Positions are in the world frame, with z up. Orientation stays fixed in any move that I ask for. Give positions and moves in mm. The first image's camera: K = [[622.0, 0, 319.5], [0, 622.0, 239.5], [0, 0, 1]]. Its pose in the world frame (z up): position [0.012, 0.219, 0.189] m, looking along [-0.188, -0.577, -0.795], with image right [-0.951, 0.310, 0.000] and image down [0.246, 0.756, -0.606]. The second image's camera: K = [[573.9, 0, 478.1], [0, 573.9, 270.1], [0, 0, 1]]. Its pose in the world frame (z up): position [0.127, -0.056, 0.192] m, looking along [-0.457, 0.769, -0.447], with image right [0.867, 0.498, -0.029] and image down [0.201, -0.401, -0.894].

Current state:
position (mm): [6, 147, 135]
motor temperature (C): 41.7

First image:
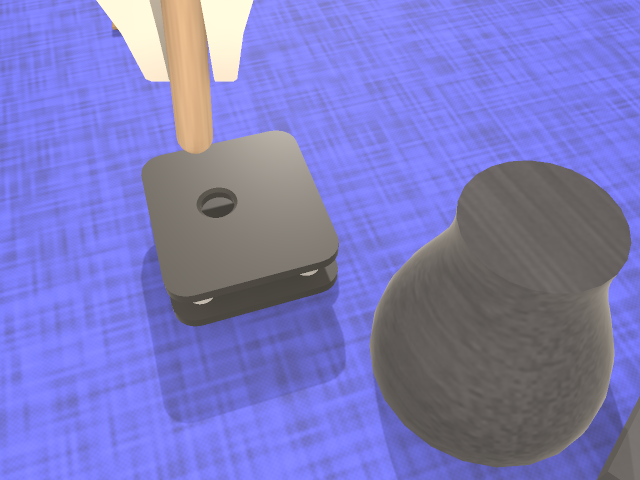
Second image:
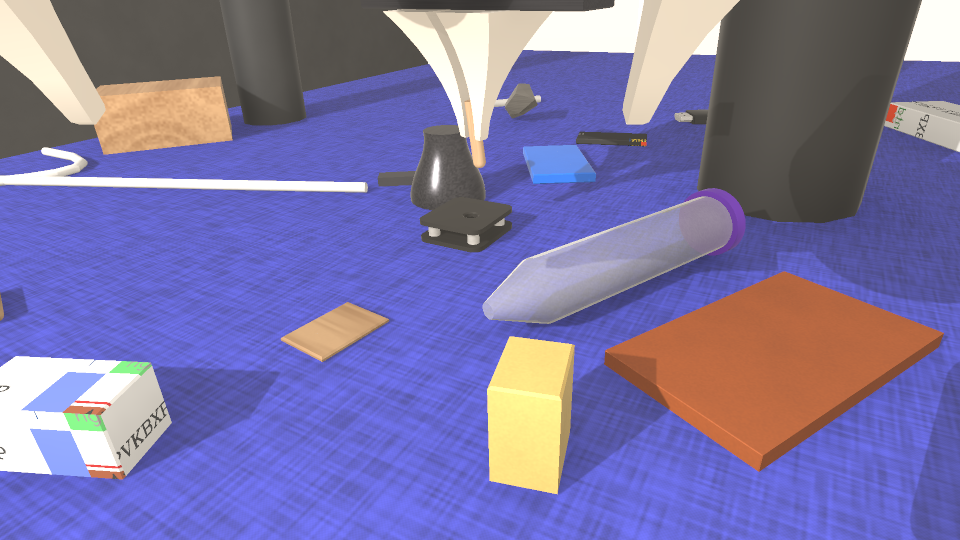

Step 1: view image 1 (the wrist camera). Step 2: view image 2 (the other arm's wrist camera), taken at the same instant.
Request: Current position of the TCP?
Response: [6, 147, 135]
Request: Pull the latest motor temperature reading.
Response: 41.7 C
